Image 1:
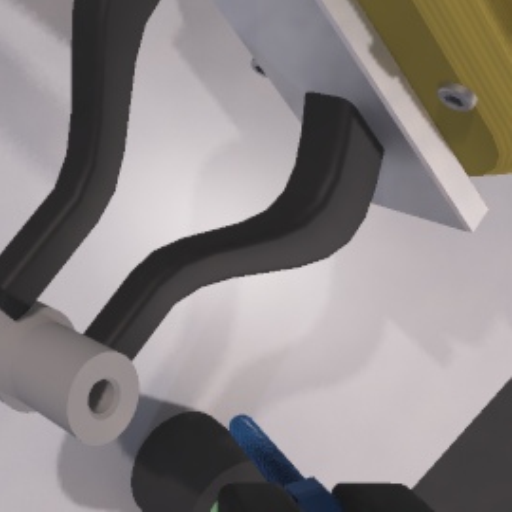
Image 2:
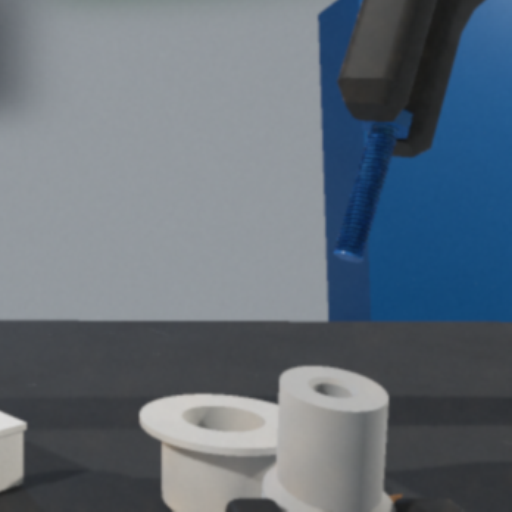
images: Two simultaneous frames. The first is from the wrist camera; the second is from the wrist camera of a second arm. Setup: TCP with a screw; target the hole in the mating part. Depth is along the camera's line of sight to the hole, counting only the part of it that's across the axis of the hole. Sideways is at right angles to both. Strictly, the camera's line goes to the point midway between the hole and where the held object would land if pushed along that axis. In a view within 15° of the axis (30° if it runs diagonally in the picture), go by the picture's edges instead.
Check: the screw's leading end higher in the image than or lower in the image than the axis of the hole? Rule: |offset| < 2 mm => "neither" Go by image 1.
Higher
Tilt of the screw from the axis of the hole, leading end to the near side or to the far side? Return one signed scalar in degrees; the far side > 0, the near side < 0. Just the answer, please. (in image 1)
26
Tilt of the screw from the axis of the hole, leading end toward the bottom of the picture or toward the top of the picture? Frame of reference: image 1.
Up
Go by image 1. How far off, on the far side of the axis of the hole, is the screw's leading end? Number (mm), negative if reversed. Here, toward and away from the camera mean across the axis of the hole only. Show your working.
Image 1: leading end at (241, 427), hole at (104, 398)
Image 2: leading end at (347, 257), hole at (332, 387)
Let g be the gap along the axis, d the offset away from image 1's camera, and s the offset downward in image 1
s ≈ -4.6 mm
In image 1 it looks 14.1 mm out along the axis: 0.73 g + 0.68 d + 0.02 s = 14.1
In image 2 it looks 13.7 mm out along the axis: 0.92 g - 0.24 d + 0.32 s = 13.7
Solving: g = 17.1 mm, d = 2.5 mm
Final answer: 2.5
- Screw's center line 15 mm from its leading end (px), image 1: (303, 500)
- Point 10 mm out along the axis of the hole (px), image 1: (163, 432)
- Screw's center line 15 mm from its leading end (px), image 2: (383, 134)
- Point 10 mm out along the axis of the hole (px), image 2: (336, 306)
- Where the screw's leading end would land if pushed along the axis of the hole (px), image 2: (339, 407)
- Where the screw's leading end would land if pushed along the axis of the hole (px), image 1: (131, 370)
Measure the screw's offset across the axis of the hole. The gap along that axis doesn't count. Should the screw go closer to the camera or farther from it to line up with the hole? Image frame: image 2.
Farther
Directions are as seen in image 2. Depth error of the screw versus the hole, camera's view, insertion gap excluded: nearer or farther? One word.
nearer
